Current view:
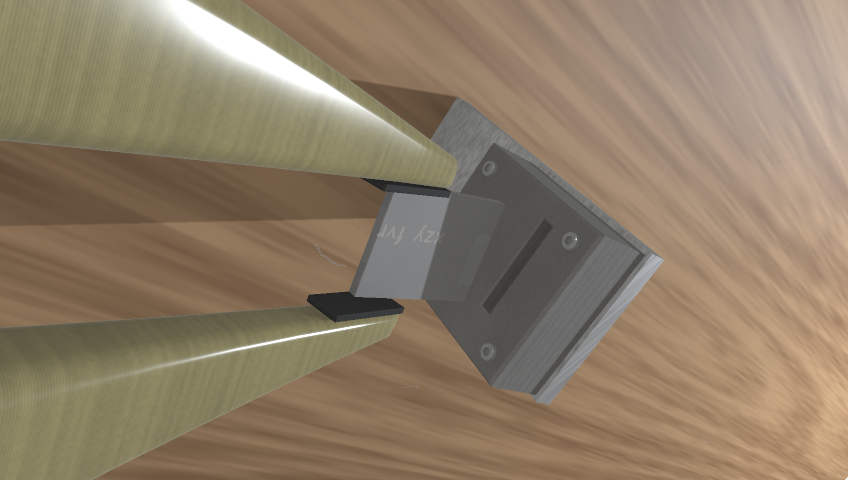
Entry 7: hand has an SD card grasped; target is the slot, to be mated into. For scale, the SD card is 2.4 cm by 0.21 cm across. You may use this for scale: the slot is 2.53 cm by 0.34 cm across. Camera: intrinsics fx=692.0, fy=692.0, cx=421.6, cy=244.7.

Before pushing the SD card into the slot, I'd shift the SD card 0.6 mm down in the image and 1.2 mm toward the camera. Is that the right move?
No. Swing the SD card's tail end 9 degrees up in the image and 4 degrees away from the camera, pivoting on its leading end. Turn it 9 degrees clockwise, as seen from its tail end. Then make that move, and slide it straight in.

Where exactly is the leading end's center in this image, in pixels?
[481, 251]

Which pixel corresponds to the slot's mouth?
[515, 267]

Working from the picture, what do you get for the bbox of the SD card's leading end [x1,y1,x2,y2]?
[458, 200, 506, 301]

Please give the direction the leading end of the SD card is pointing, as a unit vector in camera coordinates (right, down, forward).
[0.71, 0.08, 0.70]

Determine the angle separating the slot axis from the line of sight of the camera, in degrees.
41 degrees

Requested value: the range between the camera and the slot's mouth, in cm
16.2 cm

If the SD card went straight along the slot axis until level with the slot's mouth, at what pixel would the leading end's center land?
[512, 263]
